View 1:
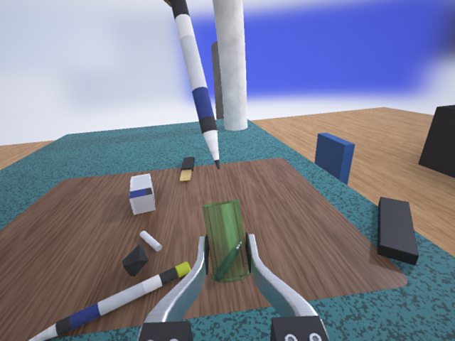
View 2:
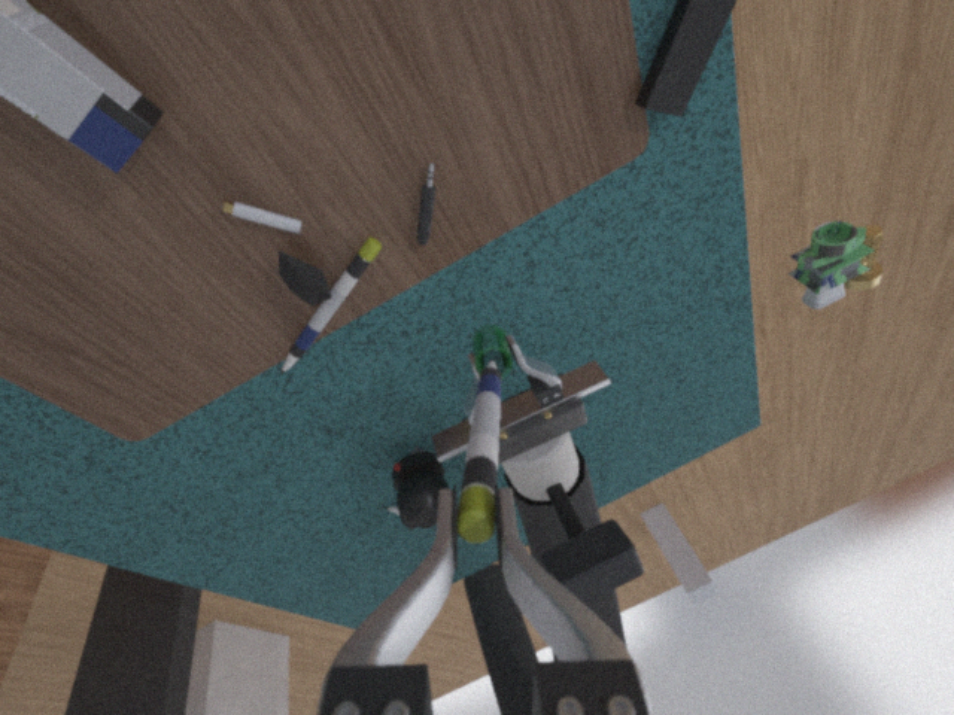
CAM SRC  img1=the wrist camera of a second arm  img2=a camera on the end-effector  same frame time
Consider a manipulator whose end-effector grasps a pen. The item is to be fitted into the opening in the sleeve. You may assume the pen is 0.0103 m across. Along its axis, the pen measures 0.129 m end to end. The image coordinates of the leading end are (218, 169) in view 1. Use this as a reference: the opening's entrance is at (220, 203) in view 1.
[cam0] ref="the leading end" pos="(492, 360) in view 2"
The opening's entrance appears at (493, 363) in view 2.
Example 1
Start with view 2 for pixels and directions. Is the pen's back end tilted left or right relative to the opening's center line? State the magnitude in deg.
left, 5°
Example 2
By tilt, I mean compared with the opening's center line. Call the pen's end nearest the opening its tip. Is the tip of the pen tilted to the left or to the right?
The tip is tilted to the right.
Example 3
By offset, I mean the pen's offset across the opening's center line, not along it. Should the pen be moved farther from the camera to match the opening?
Yes
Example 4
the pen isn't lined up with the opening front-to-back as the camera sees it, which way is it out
forward, toward the camera
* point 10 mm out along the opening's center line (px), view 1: (217, 186)
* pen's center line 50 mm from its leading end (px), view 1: (200, 93)
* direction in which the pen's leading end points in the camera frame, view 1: [0.24, 0.97, -0.07]
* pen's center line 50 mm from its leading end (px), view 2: (488, 400)
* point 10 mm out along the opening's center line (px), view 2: (494, 370)
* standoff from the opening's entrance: 20.0 mm
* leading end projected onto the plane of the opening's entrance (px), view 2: (490, 347)
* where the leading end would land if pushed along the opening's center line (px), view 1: (224, 201)
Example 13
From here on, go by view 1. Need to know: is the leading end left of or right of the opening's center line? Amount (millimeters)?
right, 2.3 mm
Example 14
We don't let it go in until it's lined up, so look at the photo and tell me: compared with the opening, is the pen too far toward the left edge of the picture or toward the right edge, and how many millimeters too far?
Toward the right edge, 2.3 mm
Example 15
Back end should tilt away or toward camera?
toward
